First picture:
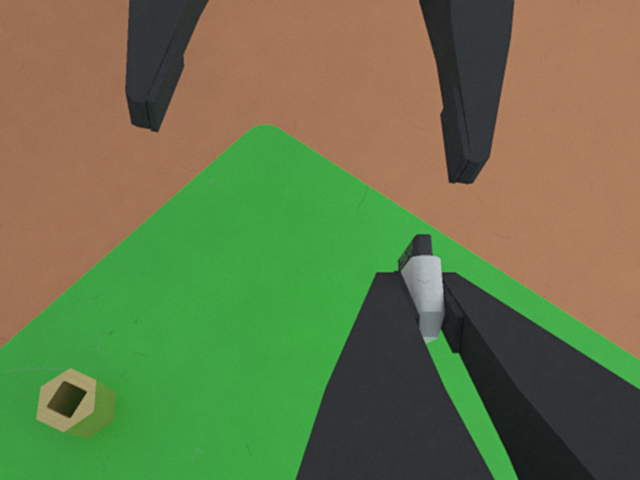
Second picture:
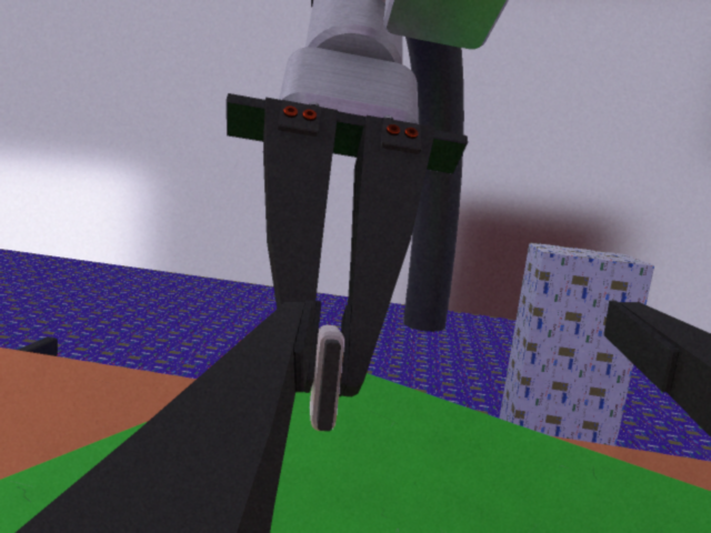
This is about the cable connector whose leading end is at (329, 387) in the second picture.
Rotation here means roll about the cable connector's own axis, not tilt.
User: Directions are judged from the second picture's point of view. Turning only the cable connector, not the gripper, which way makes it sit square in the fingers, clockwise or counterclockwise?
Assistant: Clockwise
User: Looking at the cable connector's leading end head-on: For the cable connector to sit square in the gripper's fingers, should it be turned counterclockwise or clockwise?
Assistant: Clockwise
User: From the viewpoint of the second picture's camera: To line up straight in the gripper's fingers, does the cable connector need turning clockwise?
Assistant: Yes
